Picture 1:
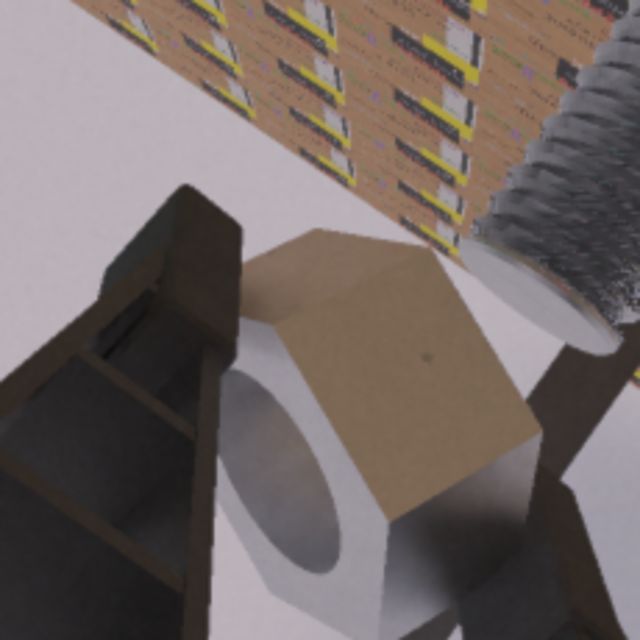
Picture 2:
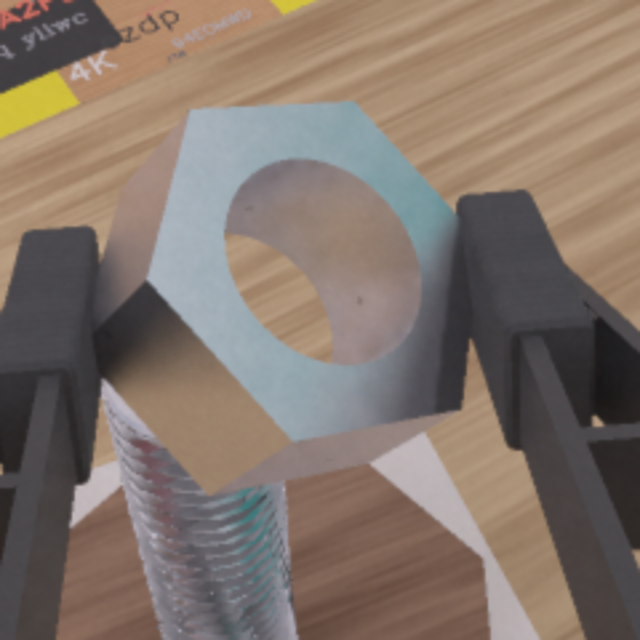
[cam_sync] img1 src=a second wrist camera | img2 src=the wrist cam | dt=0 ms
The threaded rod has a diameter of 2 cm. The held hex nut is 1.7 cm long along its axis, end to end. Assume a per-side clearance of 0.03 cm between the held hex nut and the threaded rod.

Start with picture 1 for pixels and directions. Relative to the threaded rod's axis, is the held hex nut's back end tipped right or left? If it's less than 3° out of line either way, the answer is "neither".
Left

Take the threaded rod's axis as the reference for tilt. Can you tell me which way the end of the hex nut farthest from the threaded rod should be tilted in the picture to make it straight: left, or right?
Right

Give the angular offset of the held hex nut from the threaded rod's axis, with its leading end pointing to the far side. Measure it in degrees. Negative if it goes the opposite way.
24

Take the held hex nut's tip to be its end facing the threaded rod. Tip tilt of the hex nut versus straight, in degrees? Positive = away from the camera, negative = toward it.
+24°

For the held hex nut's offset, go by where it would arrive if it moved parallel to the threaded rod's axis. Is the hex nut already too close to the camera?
Yes

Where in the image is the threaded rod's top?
(532, 301)

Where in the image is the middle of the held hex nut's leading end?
(417, 391)

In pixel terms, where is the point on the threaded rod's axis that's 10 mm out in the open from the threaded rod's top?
(475, 381)

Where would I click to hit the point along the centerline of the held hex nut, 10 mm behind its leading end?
(333, 437)

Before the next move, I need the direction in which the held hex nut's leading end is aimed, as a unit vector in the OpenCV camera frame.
[0.80, -0.41, 0.44]

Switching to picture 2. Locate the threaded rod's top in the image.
(185, 364)

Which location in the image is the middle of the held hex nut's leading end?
(243, 326)

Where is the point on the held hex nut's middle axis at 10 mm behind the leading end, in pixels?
(289, 288)

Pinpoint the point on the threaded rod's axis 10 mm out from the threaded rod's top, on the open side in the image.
(176, 310)

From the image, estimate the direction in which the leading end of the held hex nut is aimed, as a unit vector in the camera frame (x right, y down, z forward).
[-0.44, 0.43, 0.79]

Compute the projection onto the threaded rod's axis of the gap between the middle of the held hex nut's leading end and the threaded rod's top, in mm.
15.4

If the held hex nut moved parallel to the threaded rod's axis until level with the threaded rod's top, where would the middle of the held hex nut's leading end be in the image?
(252, 410)

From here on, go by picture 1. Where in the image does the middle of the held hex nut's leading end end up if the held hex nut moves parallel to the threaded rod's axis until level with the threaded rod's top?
(510, 262)

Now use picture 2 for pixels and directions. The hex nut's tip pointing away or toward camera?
away

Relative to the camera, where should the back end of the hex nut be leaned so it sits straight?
Away from the camera
